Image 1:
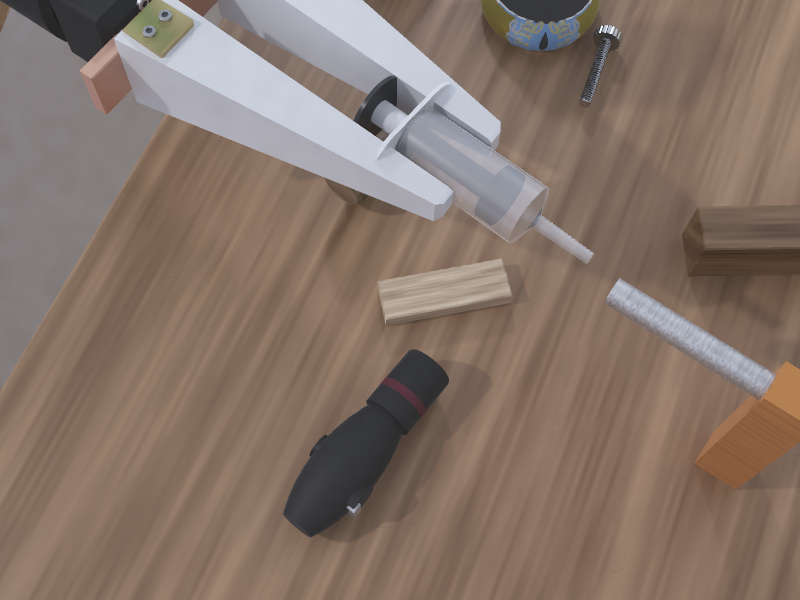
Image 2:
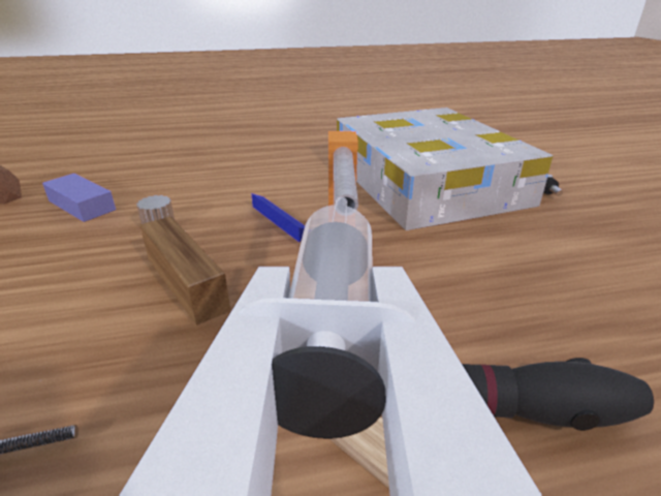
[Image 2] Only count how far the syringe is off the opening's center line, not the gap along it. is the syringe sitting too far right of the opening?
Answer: no

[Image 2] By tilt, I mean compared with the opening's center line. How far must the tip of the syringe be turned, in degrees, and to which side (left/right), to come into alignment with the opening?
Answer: 4 degrees, left

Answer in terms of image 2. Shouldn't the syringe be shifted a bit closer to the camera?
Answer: No

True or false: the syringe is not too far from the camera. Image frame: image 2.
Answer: True
